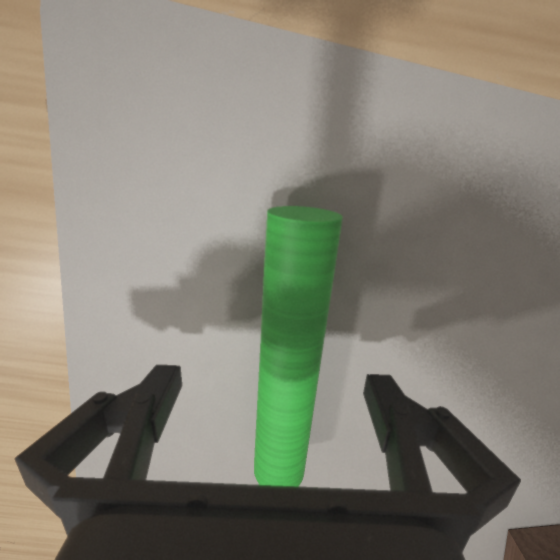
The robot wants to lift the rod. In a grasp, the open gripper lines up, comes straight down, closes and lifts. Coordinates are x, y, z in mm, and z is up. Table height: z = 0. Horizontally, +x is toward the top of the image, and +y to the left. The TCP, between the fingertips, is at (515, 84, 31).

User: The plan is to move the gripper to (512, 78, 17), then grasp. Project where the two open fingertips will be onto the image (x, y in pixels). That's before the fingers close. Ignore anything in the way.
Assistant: (204, 361) and (370, 369)

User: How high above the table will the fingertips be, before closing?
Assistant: 17 mm

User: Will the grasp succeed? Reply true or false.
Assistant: true

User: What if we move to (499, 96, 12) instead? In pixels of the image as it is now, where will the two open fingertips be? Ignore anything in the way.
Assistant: (174, 374) and (329, 381)

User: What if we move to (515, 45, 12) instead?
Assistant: (274, 349) and (436, 356)
